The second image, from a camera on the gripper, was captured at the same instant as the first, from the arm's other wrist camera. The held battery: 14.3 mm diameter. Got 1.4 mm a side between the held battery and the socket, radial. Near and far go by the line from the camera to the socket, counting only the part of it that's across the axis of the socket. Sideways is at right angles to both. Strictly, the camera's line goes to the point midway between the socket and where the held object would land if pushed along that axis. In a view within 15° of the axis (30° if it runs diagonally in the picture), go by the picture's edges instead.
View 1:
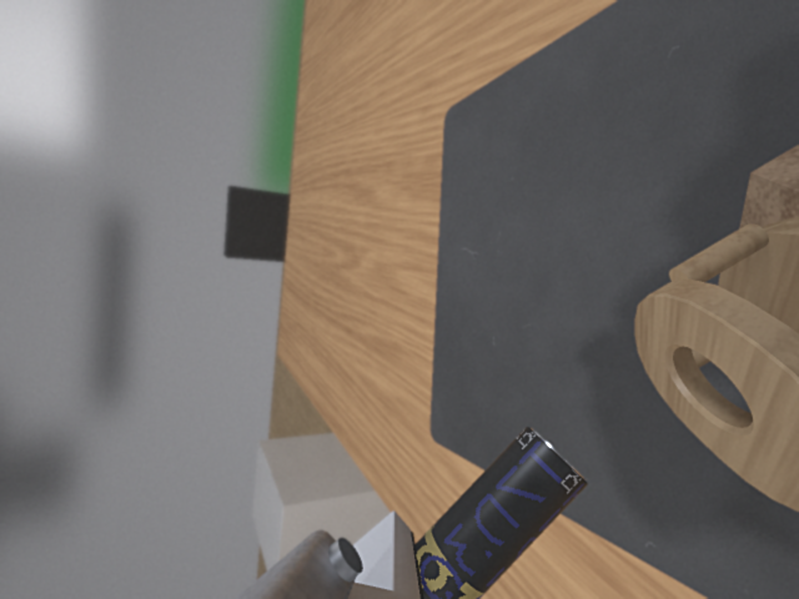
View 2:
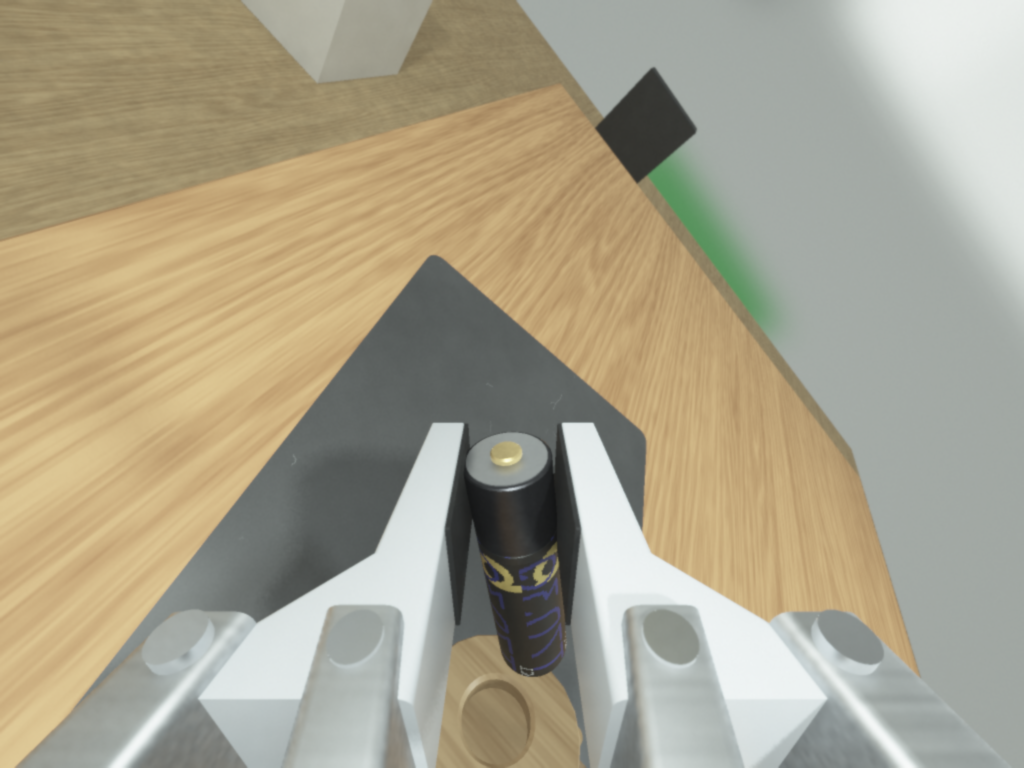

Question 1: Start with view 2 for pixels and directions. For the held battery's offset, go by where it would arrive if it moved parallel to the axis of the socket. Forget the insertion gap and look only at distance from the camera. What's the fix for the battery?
Move it toward the camera.
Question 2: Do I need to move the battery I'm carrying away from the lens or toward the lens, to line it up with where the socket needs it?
I need to move it toward the lens.
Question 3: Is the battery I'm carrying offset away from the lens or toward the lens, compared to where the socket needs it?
It's offset away from the lens.
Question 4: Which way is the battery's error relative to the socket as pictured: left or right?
Right
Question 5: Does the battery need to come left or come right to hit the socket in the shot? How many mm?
Left, 2.5 mm
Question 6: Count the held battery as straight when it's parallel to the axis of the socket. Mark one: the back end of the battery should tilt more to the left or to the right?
right
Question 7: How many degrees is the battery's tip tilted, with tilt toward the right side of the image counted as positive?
14.8°
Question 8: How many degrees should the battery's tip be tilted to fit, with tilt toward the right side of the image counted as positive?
-14.8°
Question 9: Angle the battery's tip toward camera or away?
toward
